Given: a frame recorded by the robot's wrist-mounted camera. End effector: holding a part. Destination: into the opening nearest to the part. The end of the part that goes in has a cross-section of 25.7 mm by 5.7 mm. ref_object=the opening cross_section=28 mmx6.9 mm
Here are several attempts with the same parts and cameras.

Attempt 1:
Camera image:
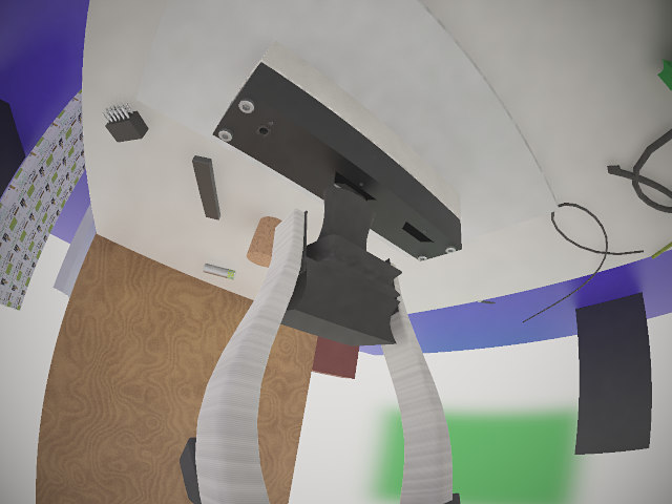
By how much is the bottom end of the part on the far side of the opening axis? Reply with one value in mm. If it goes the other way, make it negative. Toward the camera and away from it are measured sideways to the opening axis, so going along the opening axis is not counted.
0.0
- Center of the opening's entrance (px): (352, 188)
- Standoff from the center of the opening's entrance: 1.5 mm

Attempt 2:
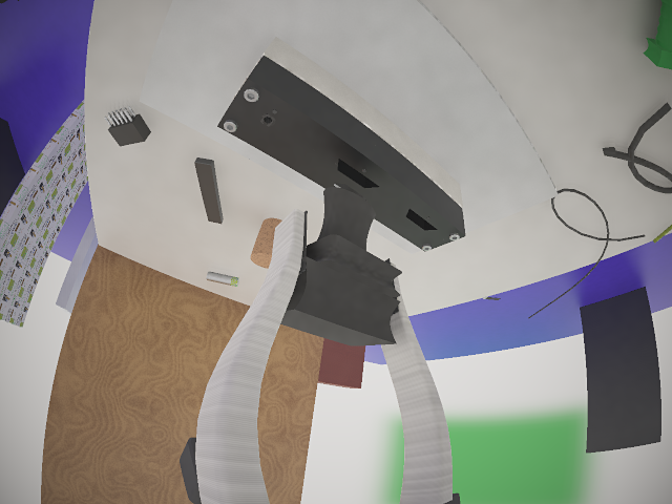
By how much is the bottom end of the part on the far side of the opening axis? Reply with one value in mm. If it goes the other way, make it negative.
1.8
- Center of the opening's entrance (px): (355, 176)
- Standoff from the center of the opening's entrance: 8.5 mm

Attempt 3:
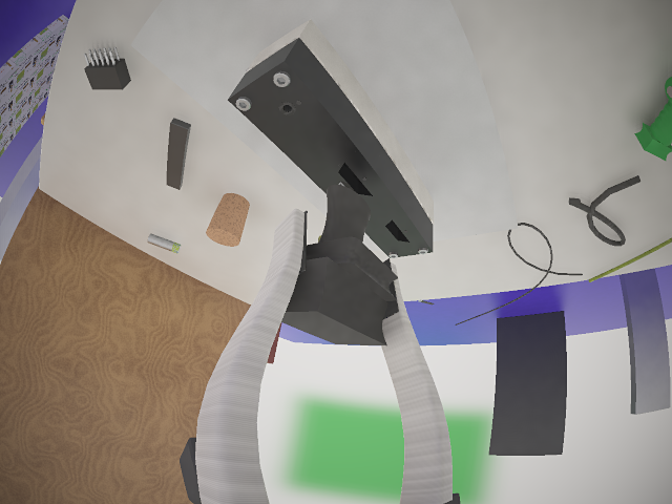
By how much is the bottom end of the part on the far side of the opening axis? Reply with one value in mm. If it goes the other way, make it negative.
-0.3
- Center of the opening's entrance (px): (353, 181)
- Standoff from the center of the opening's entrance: 6.0 mm

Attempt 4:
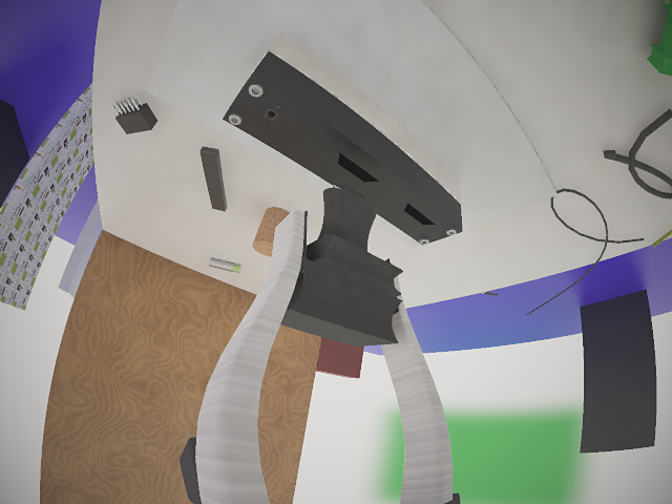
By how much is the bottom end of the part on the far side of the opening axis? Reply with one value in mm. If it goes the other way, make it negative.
0.0
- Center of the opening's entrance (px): (355, 170)
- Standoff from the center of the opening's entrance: 14.1 mm

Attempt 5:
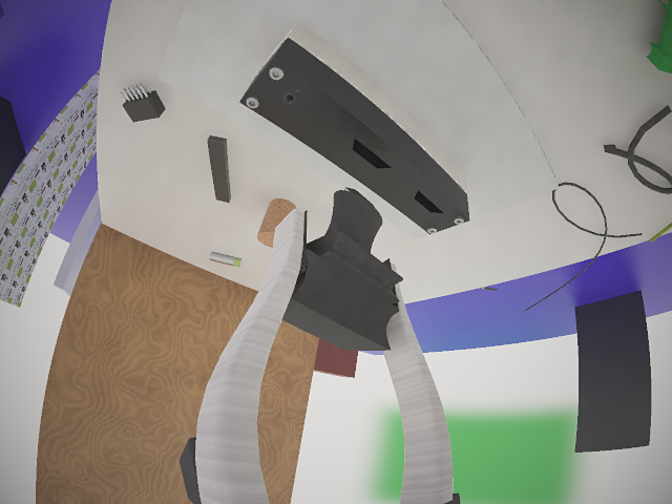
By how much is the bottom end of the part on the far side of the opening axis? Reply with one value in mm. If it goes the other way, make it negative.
6.2
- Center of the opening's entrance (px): (369, 156)
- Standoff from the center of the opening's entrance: 23.2 mm

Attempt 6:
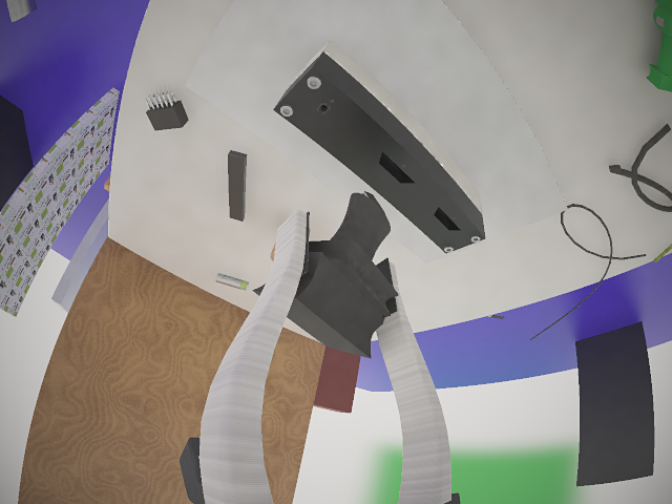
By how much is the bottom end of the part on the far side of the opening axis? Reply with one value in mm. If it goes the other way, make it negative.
1.8
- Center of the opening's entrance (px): (394, 170)
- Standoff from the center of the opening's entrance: 24.5 mm

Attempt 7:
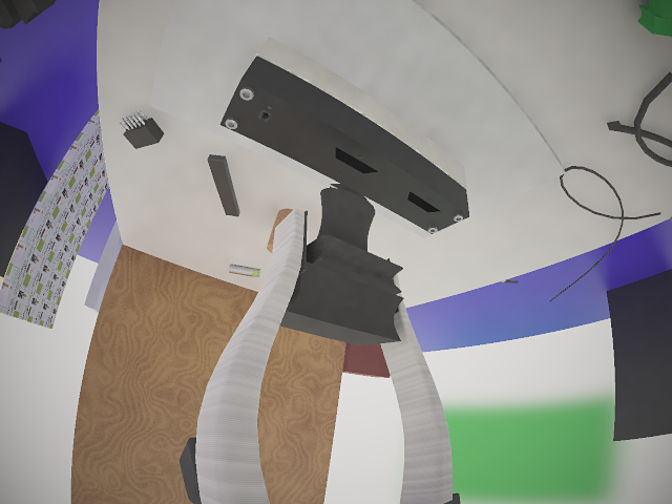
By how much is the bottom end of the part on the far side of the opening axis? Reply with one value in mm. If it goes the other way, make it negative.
0.1
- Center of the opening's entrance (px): (353, 162)
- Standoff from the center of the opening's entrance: 18.4 mm

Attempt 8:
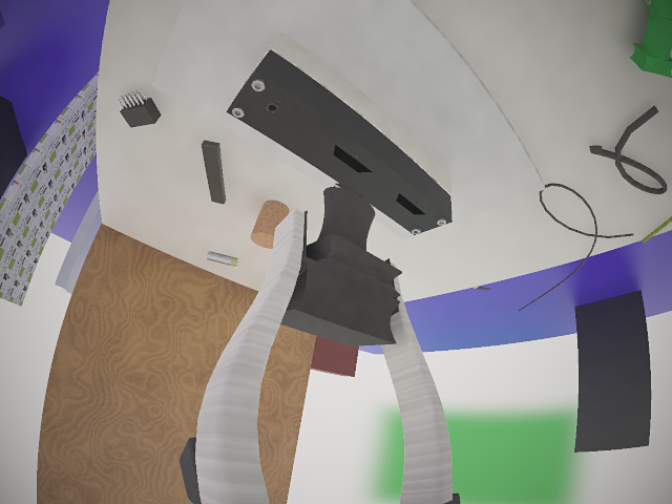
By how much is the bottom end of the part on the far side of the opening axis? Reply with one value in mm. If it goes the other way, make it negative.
-5.6
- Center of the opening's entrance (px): (350, 161)
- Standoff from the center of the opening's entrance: 24.7 mm
